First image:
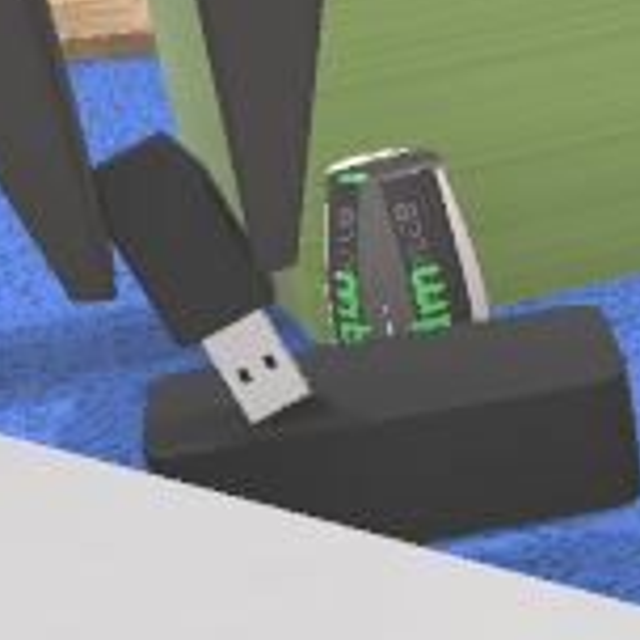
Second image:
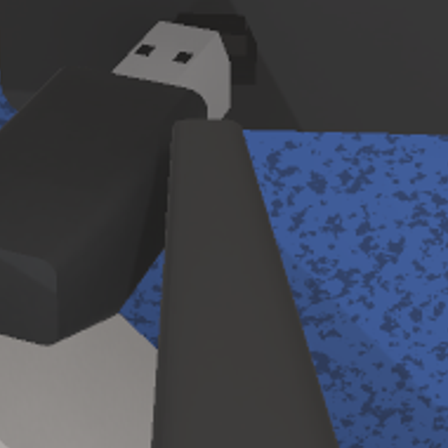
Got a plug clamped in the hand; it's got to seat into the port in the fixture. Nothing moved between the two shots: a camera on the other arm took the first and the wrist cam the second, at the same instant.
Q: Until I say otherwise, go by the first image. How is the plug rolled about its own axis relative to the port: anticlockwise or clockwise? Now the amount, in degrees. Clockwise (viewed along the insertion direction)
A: 2° anticlockwise
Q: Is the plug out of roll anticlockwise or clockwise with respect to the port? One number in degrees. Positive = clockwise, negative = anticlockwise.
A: -2
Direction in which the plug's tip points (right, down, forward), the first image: [0.44, 0.82, 0.37]
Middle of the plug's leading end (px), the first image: [281, 402]
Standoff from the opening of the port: 1 mm
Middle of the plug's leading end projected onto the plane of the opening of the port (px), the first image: [283, 413]
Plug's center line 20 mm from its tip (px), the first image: [194, 261]
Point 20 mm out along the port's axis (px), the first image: [265, 256]
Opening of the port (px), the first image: [298, 410]
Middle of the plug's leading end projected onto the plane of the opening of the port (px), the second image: [190, 52]
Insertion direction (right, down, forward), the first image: [0.10, 0.89, 0.44]
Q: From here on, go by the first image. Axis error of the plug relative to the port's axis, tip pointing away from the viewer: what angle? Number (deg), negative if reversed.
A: -8
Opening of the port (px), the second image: [210, 49]
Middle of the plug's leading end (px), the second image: [189, 61]
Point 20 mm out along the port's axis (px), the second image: [199, 199]
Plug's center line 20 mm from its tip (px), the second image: [91, 178]
